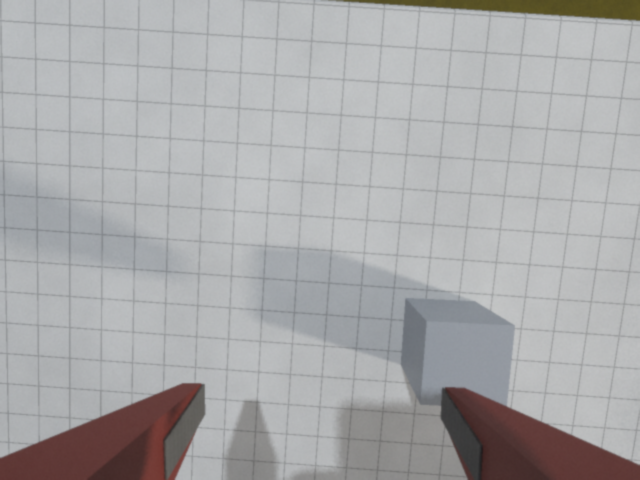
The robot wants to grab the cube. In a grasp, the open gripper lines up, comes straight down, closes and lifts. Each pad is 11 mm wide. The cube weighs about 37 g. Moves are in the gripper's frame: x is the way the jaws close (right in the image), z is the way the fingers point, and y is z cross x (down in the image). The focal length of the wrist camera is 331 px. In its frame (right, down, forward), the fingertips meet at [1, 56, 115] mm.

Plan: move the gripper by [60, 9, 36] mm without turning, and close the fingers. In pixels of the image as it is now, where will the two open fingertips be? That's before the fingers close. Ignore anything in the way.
[364, 375] and [544, 378]

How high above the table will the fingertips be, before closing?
16 mm

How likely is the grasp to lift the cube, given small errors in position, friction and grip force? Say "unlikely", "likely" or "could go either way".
likely

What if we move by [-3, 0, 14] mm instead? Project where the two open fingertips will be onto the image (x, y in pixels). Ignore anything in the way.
[210, 379] and [420, 382]

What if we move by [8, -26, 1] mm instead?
[228, 327] and [468, 330]

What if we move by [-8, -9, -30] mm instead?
[131, 430] and [450, 436]
